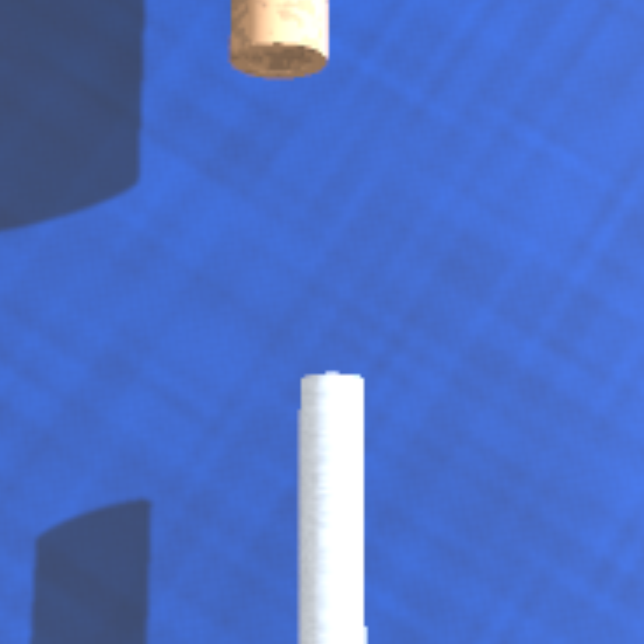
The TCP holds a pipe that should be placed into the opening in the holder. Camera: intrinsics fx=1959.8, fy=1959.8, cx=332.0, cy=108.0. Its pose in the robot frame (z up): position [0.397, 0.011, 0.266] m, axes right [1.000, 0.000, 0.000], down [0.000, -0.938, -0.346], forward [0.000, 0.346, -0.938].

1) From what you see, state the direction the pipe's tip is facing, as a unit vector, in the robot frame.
[0.00, 1.00, 0.00]

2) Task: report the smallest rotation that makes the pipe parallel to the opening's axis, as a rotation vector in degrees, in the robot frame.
[0, 0, 0]

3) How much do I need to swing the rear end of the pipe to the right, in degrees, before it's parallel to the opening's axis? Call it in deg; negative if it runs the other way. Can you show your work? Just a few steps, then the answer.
Tip at (331, 380)
20 mm back along its center line: (331, 577)
If it were straight, that would be at (331, 577)
The difference has a component of 0.0 px to the right
At about 9.98 px/mm, that's 0.0 / 9.98 = 0.0 mm
Its rear end leans asin(0.0 / 20) = 0° that way
=> 0

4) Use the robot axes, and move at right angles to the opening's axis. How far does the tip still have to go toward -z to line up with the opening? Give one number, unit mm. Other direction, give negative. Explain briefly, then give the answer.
Move to the right ≈ -5.9 mm, along [1.00, 0.00, -0.01]
Move away from the viewer ≈ -0.3 mm, along [-0.01, 0.00, -1.00]
z: -5.9 × -0.01 + -0.3 × -1.0 = 0.4 mm
=> -0.4

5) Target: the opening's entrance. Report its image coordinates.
(278, 61)

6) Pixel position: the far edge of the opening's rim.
(278, 72)

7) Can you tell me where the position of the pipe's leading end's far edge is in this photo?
(331, 387)

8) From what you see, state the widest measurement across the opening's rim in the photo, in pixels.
62

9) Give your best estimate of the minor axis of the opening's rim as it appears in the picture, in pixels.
23

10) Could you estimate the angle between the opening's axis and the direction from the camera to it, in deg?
68

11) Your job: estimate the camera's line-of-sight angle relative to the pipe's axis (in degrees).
78

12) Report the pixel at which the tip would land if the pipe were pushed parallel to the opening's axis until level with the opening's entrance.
(331, 62)
